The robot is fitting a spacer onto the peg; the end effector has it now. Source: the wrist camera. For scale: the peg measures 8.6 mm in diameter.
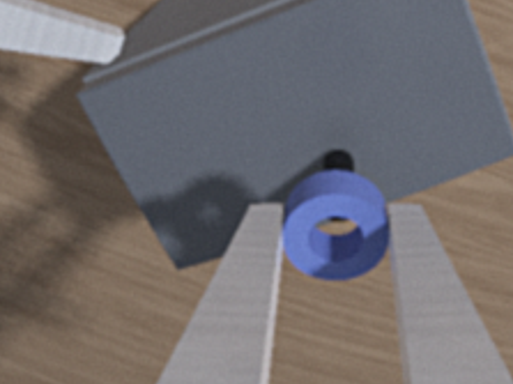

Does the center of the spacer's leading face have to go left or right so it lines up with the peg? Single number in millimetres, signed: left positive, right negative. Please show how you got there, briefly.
Leading end at x=335, y=213, peg at x=338, y=212
Gap along the axis ≈ 21.4 mm
Pushed straight on, it lands at x=335, y=165
Its miss has a component of 3.0 px left
Scale that way ≈ 4.14 px/mm
Offset = 3.0 / 4.14 = 0.7 mm
So: -0.7

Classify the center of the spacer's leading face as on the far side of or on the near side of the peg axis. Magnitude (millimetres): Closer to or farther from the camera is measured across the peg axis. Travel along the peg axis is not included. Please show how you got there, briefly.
Leading end at x=335, y=213, peg at x=338, y=212
Gap along the axis ≈ 21.4 mm
Pushed straight on, it lands at x=335, y=165
Its miss has a component of 46.3 px to the near side
Scale that way ≈ 3.52 px/mm
Offset = 46.3 / 3.52 = 13.2 mm
So: 13.2 mm to the near side

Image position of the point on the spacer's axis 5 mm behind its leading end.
x=335, y=226

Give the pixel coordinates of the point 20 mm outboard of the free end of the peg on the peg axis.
x=339, y=259

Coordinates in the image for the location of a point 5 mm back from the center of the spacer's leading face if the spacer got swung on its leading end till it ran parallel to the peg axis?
x=335, y=226
